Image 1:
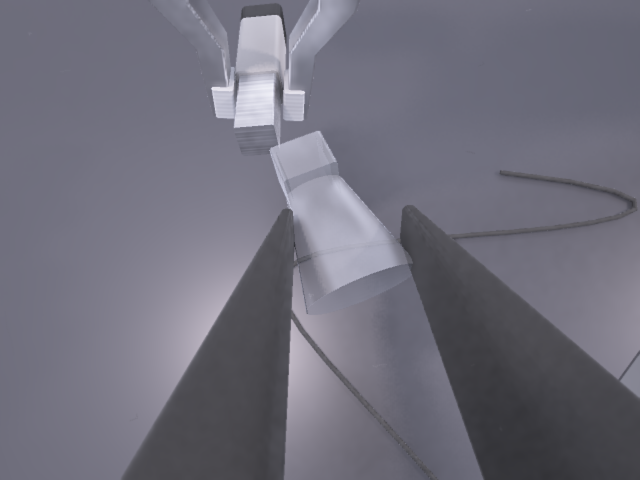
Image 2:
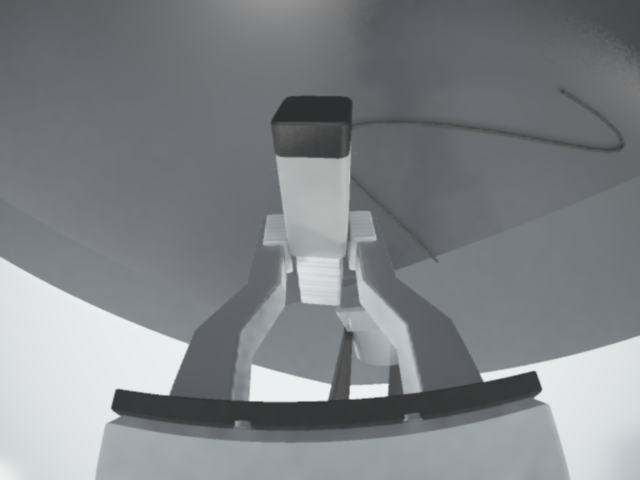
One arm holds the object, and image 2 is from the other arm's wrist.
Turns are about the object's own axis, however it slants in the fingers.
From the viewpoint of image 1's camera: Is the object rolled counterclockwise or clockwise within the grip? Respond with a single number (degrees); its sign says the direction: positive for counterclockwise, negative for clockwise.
6
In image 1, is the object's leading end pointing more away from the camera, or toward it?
Away
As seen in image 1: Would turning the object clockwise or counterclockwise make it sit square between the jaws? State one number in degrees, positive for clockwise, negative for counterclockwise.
6
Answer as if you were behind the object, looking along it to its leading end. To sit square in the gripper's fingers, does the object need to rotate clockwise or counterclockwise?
Clockwise
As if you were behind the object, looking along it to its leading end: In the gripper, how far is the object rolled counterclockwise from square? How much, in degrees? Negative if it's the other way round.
6
